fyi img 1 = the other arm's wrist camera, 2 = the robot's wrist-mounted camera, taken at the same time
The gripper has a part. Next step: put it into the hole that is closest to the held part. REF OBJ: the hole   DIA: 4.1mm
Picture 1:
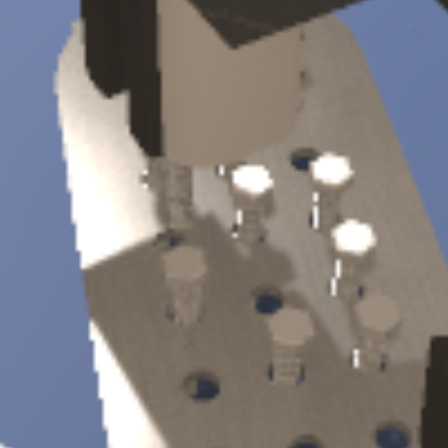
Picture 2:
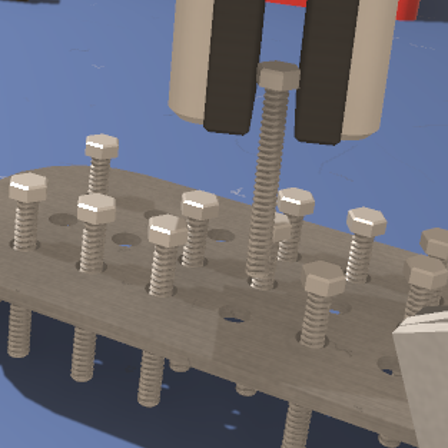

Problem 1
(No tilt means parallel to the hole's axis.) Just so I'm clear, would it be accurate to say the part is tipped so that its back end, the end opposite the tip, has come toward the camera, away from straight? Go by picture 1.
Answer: No
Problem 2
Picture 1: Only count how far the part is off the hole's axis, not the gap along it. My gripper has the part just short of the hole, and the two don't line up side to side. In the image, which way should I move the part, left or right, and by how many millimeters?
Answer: Left, 1 mm
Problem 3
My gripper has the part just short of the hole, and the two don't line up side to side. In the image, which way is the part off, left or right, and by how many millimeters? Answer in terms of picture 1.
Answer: Right, 1 mm
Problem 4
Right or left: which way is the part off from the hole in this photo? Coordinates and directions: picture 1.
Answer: It's off to the right.
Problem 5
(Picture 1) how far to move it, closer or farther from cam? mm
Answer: farther, 2 mm
